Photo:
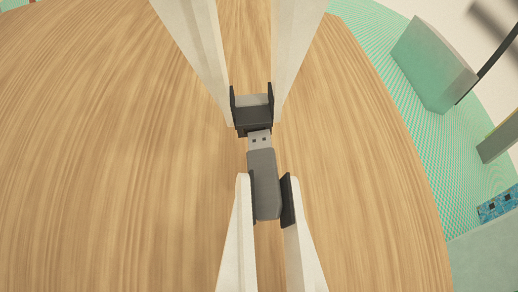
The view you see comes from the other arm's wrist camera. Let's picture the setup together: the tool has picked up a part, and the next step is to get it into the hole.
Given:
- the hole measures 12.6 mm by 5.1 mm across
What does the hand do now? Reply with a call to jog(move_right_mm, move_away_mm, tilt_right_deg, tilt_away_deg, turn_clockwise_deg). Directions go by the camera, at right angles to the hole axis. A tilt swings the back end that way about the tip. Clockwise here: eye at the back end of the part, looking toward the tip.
jog(-2.3, -1.4, 0, -7, 9)
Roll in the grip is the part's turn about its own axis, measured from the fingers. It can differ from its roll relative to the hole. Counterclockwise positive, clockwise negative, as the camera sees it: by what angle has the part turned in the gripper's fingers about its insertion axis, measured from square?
28°
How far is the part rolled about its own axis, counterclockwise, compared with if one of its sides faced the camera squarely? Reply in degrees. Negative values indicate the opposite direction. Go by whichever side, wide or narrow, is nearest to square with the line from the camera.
8
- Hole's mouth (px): (254, 130)
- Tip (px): (258, 132)
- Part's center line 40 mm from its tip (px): (266, 206)
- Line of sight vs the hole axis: 52 deg
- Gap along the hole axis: 0.05 cm
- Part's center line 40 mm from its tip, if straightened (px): (266, 203)
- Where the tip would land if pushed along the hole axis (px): (258, 131)
